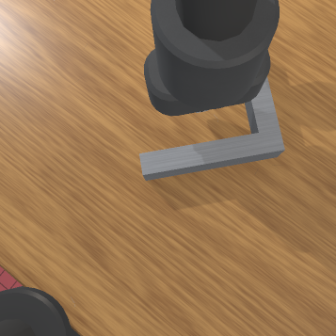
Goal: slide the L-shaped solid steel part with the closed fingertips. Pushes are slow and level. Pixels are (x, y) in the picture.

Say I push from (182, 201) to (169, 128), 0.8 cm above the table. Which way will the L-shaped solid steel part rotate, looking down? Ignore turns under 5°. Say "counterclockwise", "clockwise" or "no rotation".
clockwise
